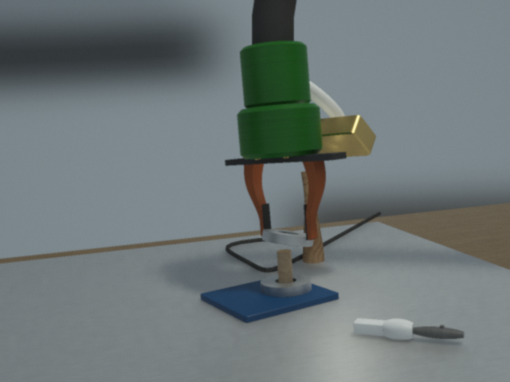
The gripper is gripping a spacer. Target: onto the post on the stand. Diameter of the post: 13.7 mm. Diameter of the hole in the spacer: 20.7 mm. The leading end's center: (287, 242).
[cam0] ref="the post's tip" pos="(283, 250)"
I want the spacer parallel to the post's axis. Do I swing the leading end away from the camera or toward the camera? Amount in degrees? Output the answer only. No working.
away, 6°

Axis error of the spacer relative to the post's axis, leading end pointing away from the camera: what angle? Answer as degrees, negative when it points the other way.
-6
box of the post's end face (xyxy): [276, 249, 291, 252]
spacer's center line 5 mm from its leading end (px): (287, 237)

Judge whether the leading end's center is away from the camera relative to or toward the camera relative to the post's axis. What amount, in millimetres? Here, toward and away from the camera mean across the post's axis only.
Hard to tell from this view: probably between 11.0 mm toward and 7.0 mm away. A closer look or another angle would help.
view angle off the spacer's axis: 84°

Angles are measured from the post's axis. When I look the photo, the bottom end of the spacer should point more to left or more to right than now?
right

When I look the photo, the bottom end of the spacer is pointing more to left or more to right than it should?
left
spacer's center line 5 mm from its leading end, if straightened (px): (286, 237)
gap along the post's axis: 7.7 mm
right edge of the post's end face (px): (291, 250)
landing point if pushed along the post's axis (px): (287, 250)
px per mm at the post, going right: 1.1
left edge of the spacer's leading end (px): (262, 239)
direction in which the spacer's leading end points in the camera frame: [-0.12, 0.99, 0.03]
